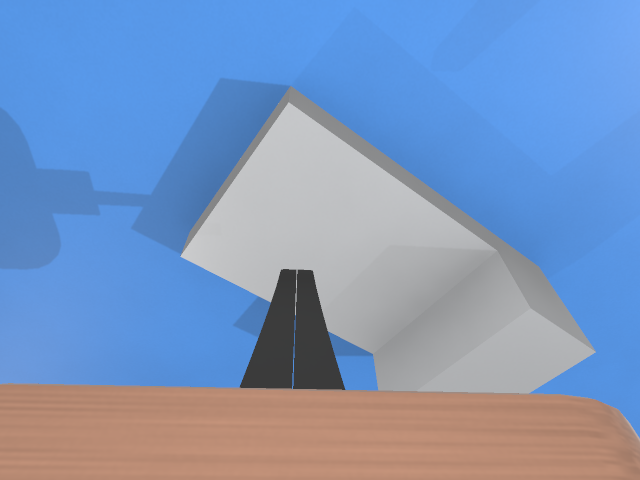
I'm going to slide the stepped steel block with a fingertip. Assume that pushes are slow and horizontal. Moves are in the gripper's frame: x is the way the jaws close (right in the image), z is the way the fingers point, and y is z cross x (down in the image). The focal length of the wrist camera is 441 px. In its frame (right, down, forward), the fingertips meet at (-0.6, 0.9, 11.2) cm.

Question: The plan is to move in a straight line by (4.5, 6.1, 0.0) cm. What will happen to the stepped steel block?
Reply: It slides, and turns counterclockwise by about 20° (seen from above).

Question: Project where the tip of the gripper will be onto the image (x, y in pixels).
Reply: (423, 416)
